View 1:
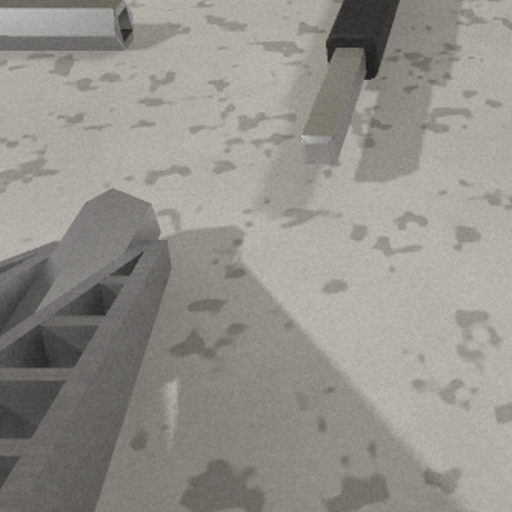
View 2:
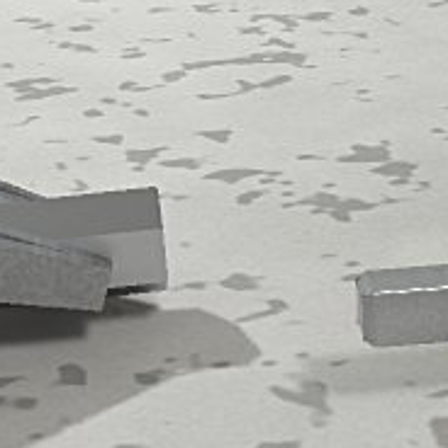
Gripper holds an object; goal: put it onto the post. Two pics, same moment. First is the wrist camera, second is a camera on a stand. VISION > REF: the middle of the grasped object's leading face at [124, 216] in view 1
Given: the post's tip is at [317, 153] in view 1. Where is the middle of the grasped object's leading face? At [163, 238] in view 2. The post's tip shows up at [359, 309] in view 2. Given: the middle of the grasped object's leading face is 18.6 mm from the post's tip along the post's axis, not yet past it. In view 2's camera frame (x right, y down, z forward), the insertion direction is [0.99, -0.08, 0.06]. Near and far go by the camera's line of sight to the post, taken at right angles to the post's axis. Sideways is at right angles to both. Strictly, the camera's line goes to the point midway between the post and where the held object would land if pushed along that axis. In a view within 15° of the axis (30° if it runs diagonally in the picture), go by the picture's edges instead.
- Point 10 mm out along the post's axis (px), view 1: [306, 184]
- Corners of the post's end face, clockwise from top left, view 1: [302, 141], [330, 142], [333, 165], [305, 164]
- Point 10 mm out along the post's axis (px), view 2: [262, 317]
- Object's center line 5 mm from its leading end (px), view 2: [120, 243]
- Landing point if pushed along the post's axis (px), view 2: [322, 225]
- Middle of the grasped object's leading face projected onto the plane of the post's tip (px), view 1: [162, 155]
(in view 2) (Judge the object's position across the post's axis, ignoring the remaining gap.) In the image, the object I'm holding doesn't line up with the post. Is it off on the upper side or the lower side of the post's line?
upper
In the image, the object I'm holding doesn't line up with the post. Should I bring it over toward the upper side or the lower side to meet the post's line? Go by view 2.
lower
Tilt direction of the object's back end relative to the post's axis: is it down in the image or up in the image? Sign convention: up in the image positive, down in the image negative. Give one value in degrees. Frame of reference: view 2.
-2
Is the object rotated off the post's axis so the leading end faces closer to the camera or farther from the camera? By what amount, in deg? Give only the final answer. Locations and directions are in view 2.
1° closer
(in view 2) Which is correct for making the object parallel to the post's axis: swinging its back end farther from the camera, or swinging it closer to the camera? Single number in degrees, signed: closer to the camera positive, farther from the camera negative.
+1
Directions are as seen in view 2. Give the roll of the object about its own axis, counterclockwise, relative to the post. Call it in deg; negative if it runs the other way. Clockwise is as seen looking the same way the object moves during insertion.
+31
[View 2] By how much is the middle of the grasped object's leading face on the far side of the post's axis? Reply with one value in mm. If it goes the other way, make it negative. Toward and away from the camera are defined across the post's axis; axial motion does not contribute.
+27.9
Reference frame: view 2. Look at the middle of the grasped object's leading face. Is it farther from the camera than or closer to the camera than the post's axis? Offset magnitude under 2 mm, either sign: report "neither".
Farther
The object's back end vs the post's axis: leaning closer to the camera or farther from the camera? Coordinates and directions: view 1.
Farther
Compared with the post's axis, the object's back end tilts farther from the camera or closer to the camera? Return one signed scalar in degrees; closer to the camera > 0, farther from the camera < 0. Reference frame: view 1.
-2
